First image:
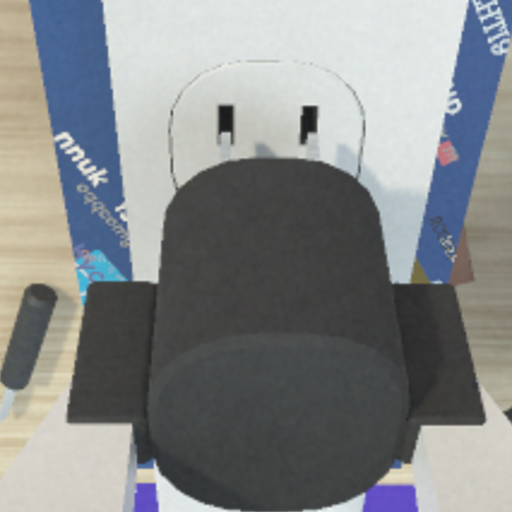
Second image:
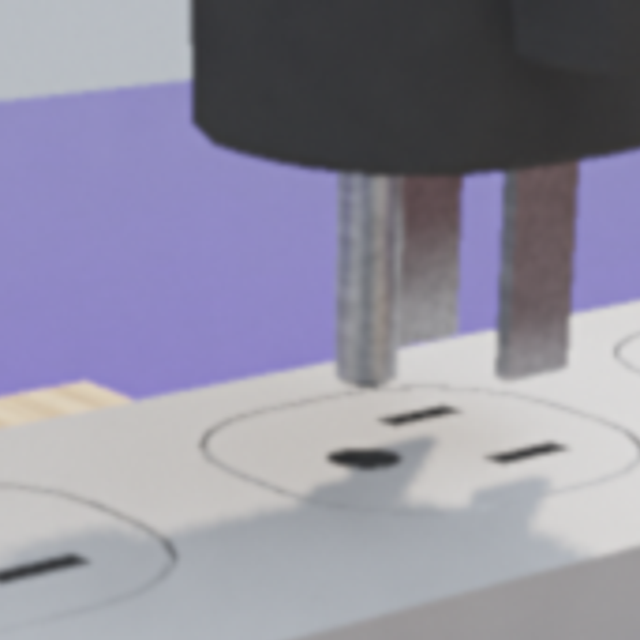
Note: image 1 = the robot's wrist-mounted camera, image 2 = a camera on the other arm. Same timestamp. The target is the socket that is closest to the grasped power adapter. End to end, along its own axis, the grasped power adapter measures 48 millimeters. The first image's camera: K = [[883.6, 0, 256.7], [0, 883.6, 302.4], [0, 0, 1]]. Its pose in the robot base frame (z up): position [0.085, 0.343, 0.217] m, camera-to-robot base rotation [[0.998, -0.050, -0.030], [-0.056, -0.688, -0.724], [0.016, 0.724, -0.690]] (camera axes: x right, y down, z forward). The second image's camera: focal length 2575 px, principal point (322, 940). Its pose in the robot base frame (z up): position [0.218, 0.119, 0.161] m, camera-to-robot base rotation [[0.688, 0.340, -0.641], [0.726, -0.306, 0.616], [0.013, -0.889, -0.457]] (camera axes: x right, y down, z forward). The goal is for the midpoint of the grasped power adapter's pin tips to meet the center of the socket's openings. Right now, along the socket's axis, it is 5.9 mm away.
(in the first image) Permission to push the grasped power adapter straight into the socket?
Yes. It's lined up and straight, so guide it straight in.
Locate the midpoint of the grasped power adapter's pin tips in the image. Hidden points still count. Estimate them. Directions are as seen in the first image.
(267, 176)
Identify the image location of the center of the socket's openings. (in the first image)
(266, 152)
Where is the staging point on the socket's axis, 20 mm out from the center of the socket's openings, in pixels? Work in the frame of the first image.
(269, 238)
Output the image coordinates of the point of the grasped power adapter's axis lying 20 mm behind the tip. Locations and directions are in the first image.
(270, 267)
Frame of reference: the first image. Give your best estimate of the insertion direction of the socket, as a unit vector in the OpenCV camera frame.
[-0.02, -0.72, 0.69]
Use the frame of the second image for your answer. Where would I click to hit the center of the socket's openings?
(422, 445)
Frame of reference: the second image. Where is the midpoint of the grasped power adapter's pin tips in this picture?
(425, 368)
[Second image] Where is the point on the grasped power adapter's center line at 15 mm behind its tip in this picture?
(431, 165)
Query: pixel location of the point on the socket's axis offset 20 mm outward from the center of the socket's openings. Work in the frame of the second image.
(431, 178)
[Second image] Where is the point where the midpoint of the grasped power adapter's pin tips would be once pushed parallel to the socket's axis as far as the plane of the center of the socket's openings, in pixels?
(422, 445)
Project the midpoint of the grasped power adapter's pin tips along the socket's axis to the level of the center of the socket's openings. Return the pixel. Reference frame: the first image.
(266, 152)
